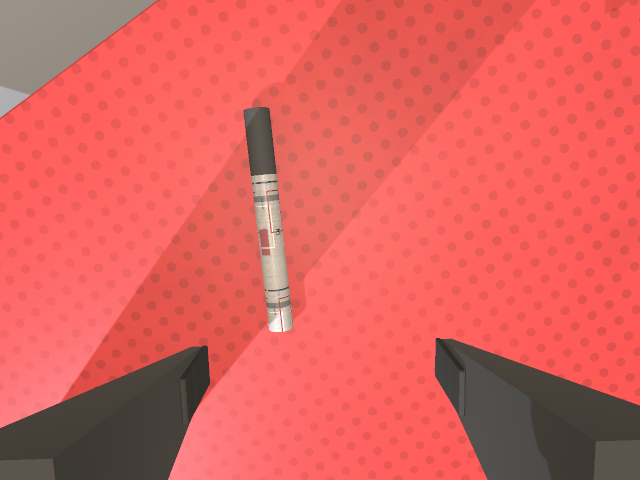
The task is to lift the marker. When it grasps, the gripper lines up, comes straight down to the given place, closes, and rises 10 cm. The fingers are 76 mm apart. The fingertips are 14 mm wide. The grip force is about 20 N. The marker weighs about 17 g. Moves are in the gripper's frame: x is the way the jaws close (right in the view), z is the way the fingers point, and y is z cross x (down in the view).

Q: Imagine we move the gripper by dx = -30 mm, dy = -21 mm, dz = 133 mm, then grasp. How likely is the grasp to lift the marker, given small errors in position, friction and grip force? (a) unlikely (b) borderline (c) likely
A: b

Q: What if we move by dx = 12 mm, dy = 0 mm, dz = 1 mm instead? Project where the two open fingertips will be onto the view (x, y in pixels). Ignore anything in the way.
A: (244, 362) and (468, 355)

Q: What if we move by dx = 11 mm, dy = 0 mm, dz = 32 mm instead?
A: (254, 330) and (439, 324)
